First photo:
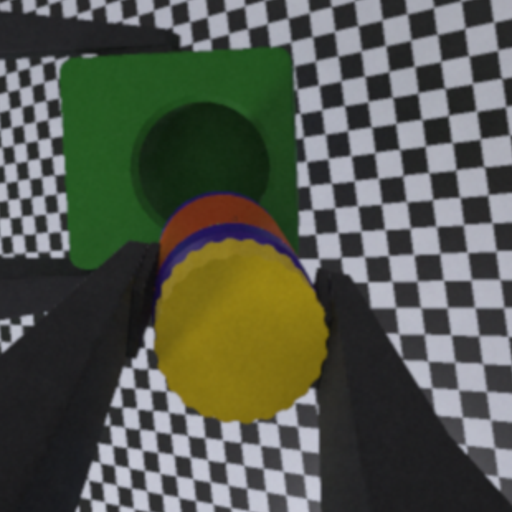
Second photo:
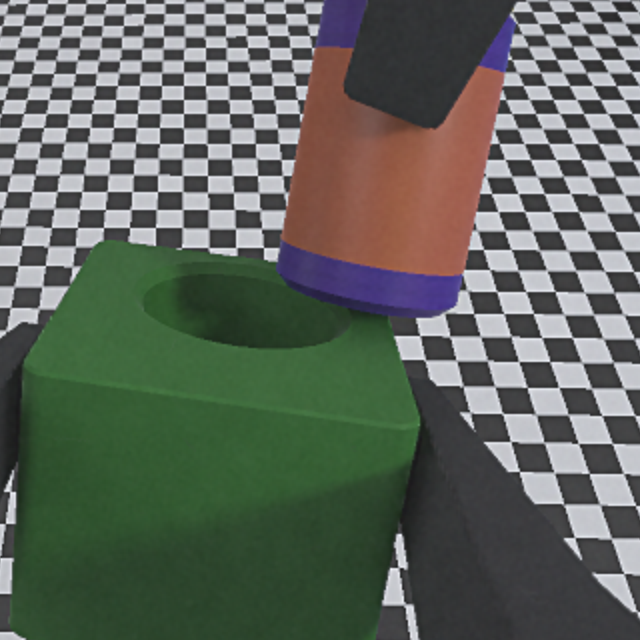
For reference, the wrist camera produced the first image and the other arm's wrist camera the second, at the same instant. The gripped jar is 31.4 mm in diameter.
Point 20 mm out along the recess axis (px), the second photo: (255,191)
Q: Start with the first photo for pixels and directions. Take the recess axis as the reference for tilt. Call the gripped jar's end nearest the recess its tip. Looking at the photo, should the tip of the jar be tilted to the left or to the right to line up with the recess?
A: To the right.
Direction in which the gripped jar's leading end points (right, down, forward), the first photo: [-0.03, -0.10, 0.99]
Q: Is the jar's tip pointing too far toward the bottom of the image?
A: No
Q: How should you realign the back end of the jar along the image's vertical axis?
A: Tilt it up
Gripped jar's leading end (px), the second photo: (362,295)
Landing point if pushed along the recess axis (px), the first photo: (221,248)
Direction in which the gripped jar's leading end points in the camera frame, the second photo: [-0.15, 0.98, 0.14]
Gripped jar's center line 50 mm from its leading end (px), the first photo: (235,314)
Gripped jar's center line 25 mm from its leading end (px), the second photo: (389,155)
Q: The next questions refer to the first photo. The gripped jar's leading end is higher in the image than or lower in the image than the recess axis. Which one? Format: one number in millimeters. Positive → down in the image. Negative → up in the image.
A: 21
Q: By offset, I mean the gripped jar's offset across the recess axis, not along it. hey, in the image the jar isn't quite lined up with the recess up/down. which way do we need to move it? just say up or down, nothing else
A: up
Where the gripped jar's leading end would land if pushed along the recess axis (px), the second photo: (360,308)
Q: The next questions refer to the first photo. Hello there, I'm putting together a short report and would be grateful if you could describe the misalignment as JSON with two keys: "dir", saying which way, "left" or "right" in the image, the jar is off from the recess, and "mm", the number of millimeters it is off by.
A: {"dir": "right", "mm": 5}
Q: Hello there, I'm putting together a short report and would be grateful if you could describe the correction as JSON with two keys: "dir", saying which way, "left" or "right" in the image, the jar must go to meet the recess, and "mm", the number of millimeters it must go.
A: {"dir": "left", "mm": 5}
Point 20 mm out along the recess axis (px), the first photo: (190,177)
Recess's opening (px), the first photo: (202,168)
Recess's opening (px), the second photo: (241,300)
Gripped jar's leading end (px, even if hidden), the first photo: (220,250)
